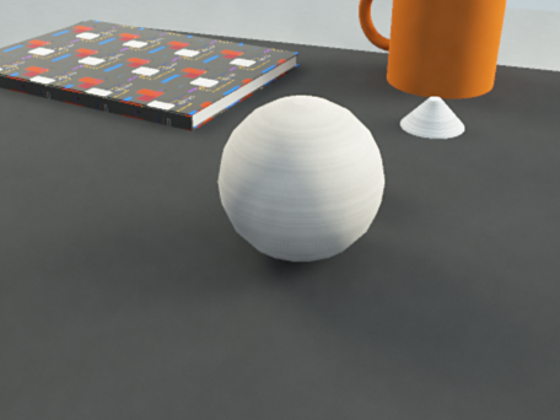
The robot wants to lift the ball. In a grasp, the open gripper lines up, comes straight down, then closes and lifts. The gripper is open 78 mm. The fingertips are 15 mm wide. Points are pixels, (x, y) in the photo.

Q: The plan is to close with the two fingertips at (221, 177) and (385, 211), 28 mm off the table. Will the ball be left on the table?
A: No
